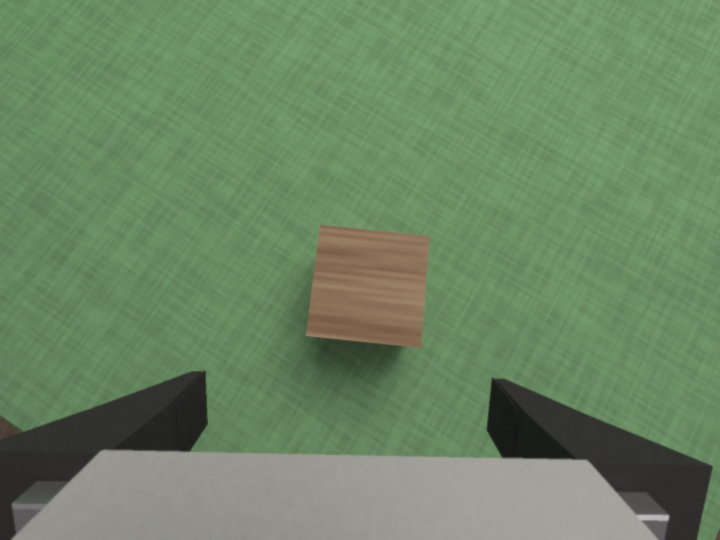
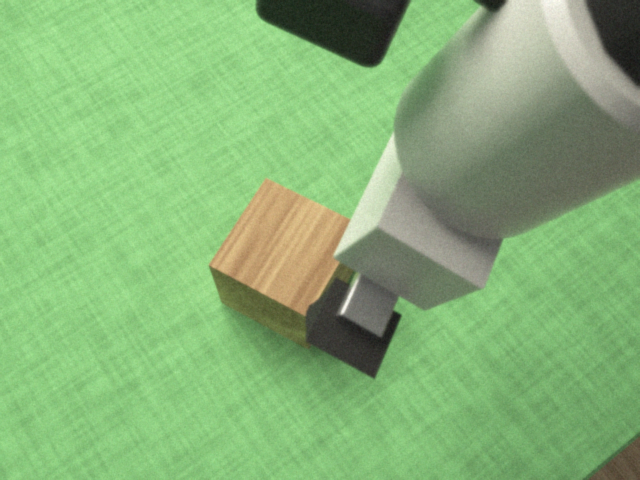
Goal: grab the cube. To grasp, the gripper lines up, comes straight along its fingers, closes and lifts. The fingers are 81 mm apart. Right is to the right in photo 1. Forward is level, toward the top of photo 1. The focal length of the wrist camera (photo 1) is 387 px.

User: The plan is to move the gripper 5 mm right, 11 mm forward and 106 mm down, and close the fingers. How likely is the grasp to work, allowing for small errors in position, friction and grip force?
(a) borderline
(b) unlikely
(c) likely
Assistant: a

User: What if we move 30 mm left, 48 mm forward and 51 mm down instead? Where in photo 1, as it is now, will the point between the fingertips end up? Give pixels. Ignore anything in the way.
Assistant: [280, 266]

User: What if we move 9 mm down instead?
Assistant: [349, 396]

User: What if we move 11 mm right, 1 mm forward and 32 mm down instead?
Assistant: [379, 383]

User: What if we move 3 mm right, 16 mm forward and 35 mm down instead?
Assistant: [357, 343]

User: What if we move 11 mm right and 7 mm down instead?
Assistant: [384, 397]

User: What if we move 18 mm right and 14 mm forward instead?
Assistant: [410, 352]

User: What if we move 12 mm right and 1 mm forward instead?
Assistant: [388, 396]

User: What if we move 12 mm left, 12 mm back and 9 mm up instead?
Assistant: [304, 455]
